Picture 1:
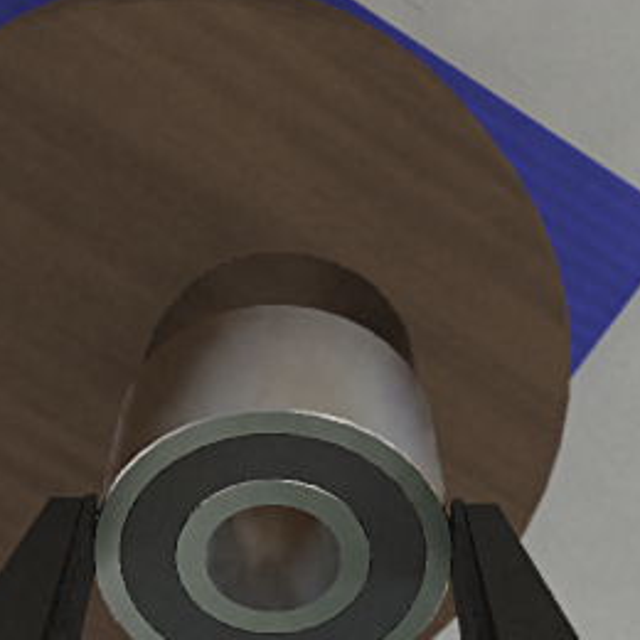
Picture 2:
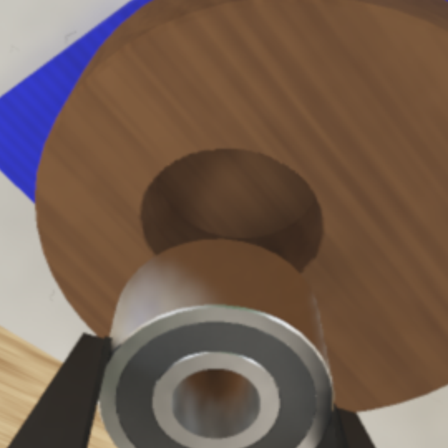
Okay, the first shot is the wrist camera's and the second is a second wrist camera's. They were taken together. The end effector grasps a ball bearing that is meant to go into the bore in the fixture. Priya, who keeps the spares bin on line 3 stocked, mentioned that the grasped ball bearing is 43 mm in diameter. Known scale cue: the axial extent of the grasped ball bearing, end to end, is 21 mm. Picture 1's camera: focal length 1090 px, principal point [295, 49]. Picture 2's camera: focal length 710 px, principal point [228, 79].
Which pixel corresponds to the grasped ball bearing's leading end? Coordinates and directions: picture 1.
[275, 440]
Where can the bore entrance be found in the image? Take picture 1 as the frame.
[280, 381]
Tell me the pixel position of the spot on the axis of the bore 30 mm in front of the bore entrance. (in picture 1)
[284, 487]
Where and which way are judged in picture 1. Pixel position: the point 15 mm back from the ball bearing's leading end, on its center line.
[273, 522]
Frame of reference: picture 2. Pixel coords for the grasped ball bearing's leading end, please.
[217, 327]
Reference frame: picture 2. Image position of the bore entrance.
[231, 225]
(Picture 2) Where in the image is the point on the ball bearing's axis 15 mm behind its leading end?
[216, 380]
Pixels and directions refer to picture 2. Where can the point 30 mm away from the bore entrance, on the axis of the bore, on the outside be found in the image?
[218, 322]
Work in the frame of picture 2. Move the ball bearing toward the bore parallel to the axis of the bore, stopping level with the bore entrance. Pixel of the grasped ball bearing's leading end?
[228, 242]
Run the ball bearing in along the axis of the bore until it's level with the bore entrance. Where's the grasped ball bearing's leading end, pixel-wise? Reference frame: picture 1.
[273, 352]
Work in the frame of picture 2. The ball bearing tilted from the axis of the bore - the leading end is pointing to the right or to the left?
left
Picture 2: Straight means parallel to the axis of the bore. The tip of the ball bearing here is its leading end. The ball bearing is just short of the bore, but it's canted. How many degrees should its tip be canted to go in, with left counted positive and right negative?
-4°
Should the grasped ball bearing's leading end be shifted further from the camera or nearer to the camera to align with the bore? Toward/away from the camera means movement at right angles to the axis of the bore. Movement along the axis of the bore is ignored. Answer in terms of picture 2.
nearer
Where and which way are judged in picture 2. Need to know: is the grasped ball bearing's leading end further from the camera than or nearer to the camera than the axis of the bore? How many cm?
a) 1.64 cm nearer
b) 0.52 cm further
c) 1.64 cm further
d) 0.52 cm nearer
b
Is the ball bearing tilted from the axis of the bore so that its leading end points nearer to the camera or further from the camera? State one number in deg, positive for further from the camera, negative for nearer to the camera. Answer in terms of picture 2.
9
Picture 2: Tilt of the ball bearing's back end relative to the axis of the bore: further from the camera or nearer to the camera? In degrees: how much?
9° nearer
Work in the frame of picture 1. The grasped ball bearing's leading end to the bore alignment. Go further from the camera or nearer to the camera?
further
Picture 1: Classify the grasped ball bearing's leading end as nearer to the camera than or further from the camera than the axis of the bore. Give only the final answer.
nearer
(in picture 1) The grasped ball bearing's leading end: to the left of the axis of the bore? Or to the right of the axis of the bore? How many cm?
0.10 cm left
